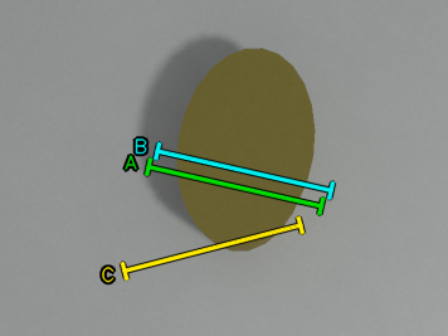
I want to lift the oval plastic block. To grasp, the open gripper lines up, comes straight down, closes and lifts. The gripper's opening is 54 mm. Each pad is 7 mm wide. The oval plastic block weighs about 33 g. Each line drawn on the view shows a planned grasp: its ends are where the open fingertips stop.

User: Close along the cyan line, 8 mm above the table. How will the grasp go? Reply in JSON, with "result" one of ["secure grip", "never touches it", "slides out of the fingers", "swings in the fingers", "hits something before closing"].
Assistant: {"result": "secure grip"}
